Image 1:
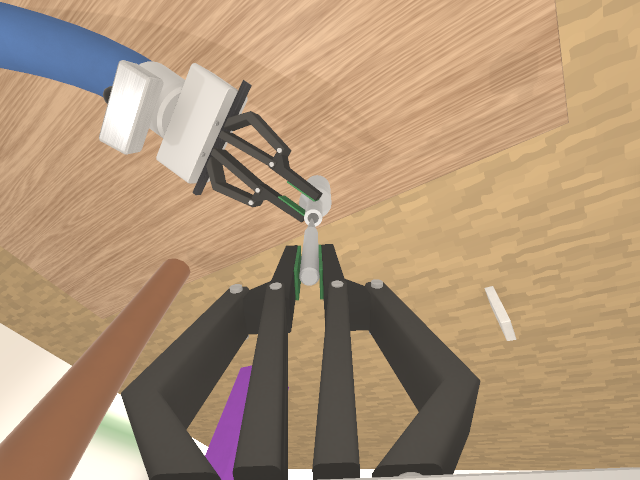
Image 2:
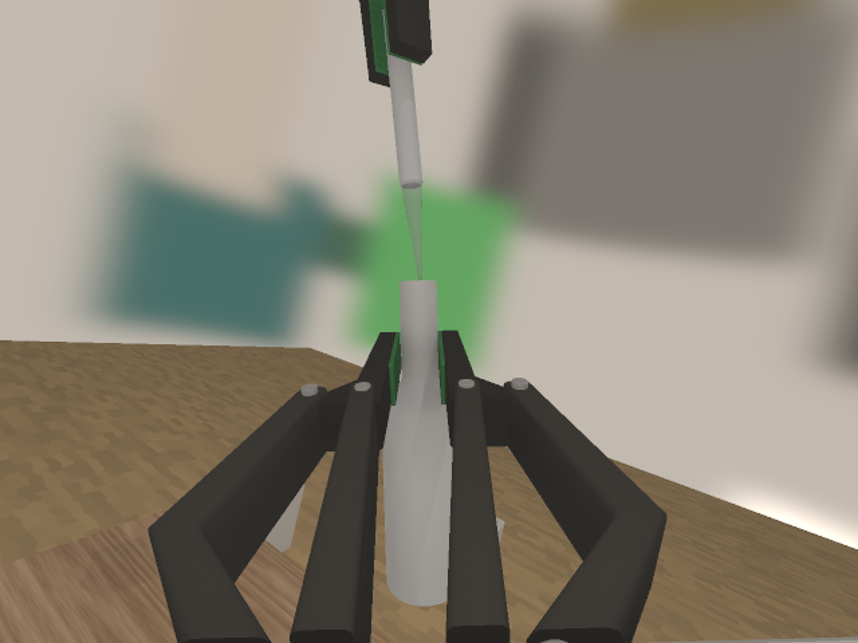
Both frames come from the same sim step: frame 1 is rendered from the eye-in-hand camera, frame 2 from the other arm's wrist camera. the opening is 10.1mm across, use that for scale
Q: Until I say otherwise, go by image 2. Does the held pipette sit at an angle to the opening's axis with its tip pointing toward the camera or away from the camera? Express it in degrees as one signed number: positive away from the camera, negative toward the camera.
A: 0
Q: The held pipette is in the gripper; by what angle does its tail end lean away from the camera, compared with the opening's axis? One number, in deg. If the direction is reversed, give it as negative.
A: 0
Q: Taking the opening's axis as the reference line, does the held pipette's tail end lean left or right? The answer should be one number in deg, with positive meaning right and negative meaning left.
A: -4
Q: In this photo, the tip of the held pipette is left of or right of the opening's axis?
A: right
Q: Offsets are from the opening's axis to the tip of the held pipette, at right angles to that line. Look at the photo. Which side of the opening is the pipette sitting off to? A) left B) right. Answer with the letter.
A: B
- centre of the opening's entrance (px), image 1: (313, 218)
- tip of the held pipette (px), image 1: (311, 219)
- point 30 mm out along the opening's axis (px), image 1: (311, 229)
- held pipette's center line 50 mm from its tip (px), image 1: (311, 236)
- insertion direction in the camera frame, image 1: [0.02, -0.38, 0.92]
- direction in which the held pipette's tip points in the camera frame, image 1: [-0.02, -0.32, 0.95]
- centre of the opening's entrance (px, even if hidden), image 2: (417, 281)
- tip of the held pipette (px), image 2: (420, 279)
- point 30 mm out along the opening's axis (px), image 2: (415, 212)
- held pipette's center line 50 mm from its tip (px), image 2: (409, 162)
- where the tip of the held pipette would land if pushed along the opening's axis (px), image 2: (420, 281)
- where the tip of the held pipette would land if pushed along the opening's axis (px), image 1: (311, 218)
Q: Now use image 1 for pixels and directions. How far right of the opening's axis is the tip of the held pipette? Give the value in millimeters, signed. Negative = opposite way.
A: -1
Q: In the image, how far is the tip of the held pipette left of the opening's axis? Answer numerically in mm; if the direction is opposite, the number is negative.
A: 1
